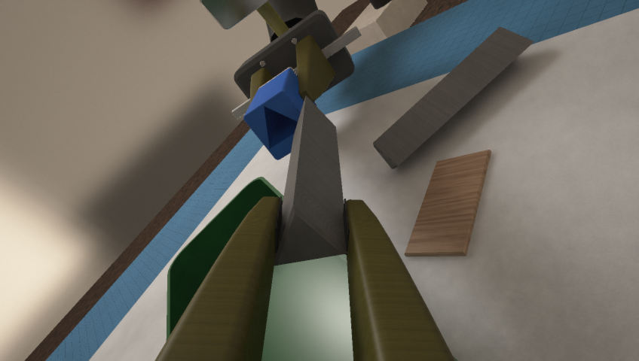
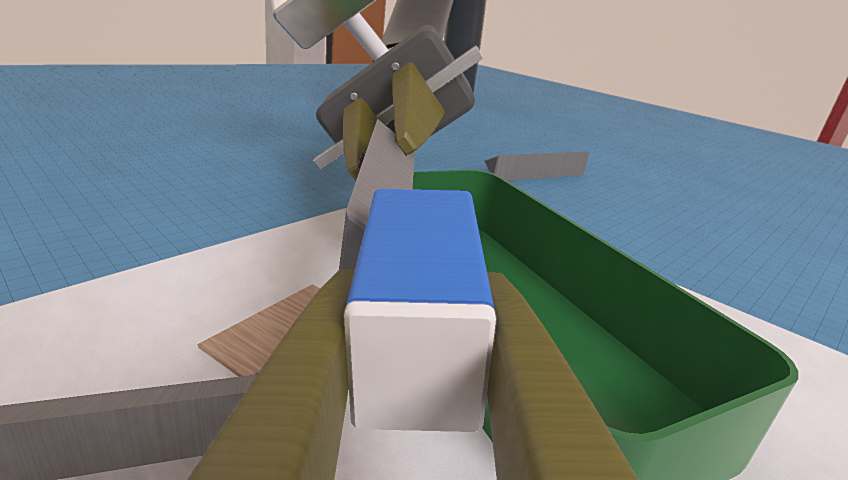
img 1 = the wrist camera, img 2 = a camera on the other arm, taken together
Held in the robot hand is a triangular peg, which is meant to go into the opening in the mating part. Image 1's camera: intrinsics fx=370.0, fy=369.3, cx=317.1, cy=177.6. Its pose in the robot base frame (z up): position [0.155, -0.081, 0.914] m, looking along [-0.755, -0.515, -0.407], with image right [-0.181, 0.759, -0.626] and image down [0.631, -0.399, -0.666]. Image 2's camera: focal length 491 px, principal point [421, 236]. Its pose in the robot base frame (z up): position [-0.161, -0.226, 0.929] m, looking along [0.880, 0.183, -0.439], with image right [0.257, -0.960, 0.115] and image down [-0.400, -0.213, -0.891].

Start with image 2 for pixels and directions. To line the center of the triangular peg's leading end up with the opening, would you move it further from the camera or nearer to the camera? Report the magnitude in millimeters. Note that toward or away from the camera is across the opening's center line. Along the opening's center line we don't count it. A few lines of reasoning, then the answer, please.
Image 2: tip at [363, 250], opening at [421, 238]
Image 1: tip at [311, 118], opening at [279, 127]
Let g be the gap along the axis, d the offset away from image 2's camera, and s the offset to the right in image 2
s ≈ -18.0 mm
In image 2 it looks -4.1 mm out along the axis: 0.48 g - 0.87 d - 0.11 s = -4.1
In image 1 it looks -9.5 mm out along the axis: 0.38 g + 0.51 d + 0.77 s = -9.5
Solving: g = 1.2 mm, d = 7.7 mm
Answer: nearer, 7.7 mm

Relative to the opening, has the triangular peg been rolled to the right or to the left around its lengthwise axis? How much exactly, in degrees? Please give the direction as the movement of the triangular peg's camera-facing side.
left, 21°

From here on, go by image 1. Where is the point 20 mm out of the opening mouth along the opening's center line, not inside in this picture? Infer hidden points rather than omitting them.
[276, 140]

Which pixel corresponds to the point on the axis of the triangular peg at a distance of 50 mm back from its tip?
[309, 156]

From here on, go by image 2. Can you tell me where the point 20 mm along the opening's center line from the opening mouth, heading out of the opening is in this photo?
[422, 211]

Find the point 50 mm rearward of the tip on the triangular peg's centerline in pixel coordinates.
[377, 190]

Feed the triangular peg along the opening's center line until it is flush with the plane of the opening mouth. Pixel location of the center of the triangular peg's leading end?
[362, 252]

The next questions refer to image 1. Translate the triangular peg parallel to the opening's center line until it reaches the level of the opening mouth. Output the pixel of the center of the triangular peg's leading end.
[311, 118]

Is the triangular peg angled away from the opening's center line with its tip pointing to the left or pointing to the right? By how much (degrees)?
0°

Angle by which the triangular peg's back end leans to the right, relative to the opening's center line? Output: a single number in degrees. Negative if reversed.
0
